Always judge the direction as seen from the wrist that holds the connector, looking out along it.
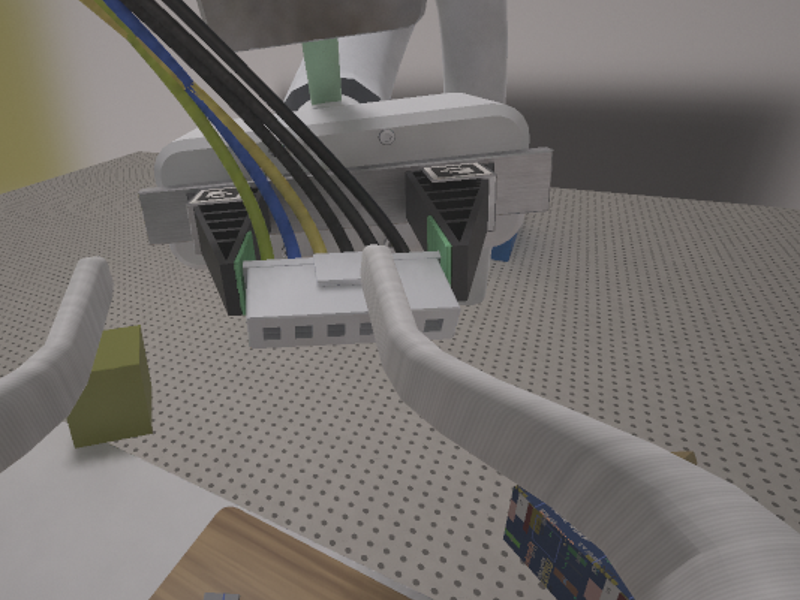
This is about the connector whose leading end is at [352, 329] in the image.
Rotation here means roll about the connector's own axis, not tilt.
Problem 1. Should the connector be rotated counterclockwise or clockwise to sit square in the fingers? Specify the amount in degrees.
6 deg clockwise
